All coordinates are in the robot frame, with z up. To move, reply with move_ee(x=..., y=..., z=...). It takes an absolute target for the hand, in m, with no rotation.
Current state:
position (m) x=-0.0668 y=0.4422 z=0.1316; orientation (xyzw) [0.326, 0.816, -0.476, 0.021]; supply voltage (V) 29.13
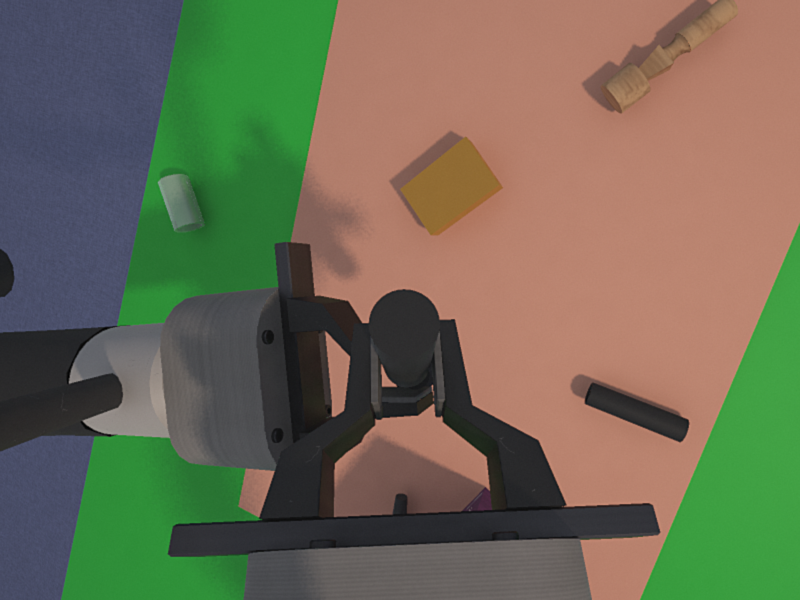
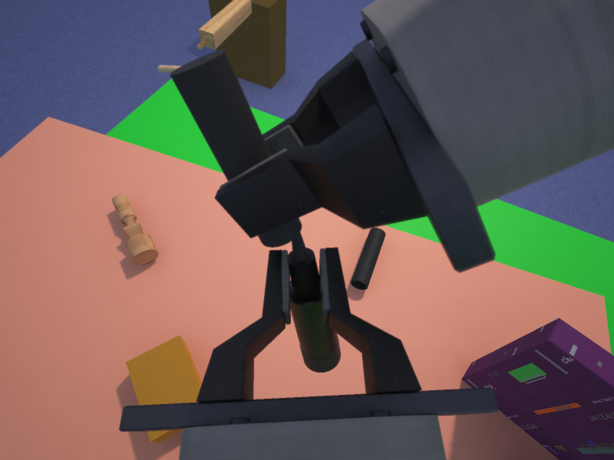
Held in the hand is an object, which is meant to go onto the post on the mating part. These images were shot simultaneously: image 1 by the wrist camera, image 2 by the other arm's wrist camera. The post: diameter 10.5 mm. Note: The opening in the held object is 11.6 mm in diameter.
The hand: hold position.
move_ee(x=-0.0668, y=0.4422, z=0.1316)
